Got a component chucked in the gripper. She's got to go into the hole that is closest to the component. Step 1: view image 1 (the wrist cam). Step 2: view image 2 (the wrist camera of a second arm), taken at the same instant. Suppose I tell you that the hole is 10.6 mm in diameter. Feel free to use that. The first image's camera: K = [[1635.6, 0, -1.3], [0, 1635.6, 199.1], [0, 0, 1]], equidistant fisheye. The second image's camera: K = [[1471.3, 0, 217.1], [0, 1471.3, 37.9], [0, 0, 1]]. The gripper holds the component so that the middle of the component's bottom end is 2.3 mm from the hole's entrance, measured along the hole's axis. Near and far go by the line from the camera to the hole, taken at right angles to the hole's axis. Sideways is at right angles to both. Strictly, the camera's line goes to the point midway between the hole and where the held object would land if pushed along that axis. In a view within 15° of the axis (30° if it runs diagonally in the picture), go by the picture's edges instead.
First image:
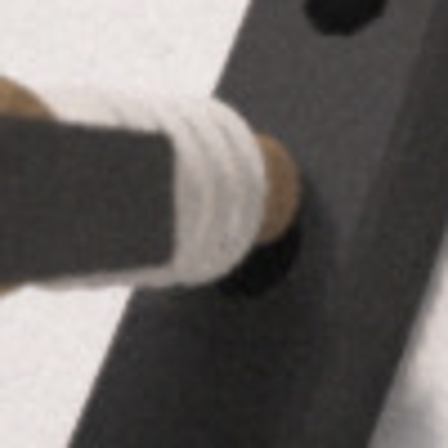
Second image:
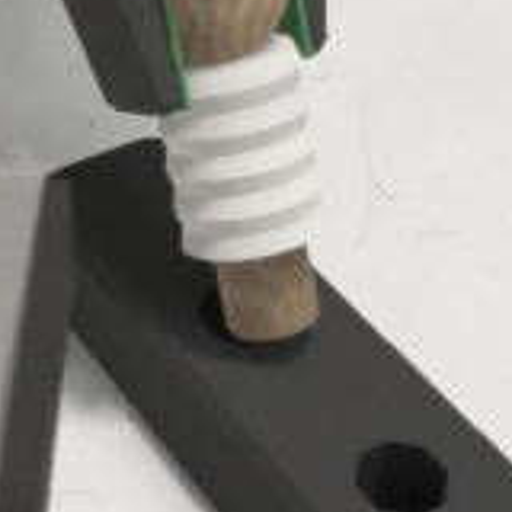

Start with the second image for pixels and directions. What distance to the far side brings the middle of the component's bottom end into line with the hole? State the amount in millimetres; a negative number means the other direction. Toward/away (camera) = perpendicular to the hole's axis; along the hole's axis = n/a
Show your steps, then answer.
The second image: tip at (274, 320), hole at (244, 310)
The first image: tip at (254, 189), hole at (252, 246)
Let g be the gap along the axis, d the offset away from the second image's camera, and s the offset to the right in the second image
s ≈ 3.5 mm
In the second image it looks -0.7 mm out along the axis: 0.71 g + 0.71 d - 0.01 s = -0.7
In the first image it looks -4.0 mm across the axis (down is positive): 0.97 d - 0.24 s = -4.0
Solving: g = 2.3 mm, d = -3.3 mm
Final answer: +3.3

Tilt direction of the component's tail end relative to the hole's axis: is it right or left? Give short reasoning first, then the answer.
Tip at (274, 320)
30 mm back along its center line: (223, 64)
If it were straight, that would be at (303, 107)
The difference has a component of 85.9 px left
At about 9.65 px/mm, that's 85.9 / 9.65 = 8.9 mm
Its tail end leans asin(8.9 / 30) = 17° that way, so its tip points right
Final answer: Left

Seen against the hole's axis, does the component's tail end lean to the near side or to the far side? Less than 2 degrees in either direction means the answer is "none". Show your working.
If it were straight, the component would be seen about 45° from end-on
It's seen about 66° from end-on
Its tail end leans 66 - 45 = 21° to the far side, so its tip points to the near side
Final answer: Far side

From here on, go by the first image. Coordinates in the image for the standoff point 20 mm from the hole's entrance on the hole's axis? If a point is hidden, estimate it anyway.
(146, 145)

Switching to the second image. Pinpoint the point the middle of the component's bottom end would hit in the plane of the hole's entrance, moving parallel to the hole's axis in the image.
(272, 335)

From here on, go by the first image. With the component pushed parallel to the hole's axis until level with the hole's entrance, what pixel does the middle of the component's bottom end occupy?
(265, 200)
